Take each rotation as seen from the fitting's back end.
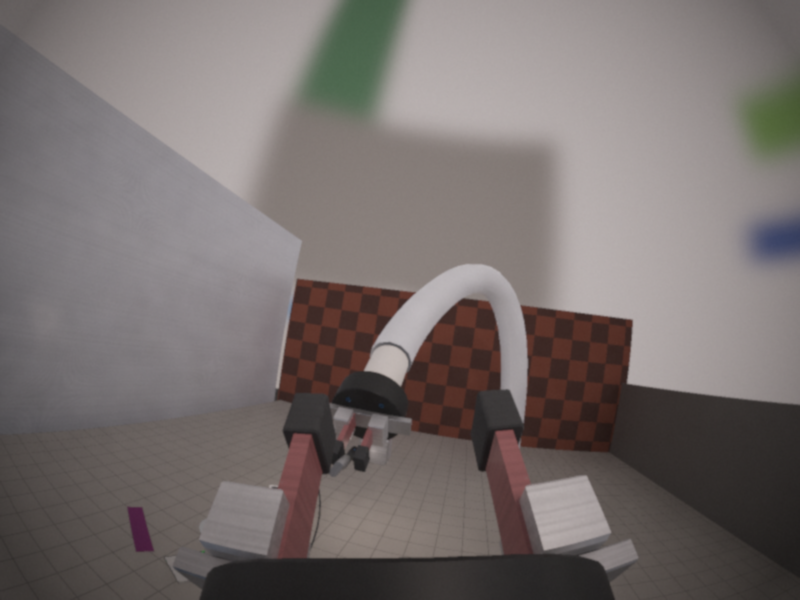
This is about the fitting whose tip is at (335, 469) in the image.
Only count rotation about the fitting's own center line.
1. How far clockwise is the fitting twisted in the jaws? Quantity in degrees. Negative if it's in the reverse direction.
-27.8

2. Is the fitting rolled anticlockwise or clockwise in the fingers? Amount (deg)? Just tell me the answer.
Anticlockwise, 27.8 deg
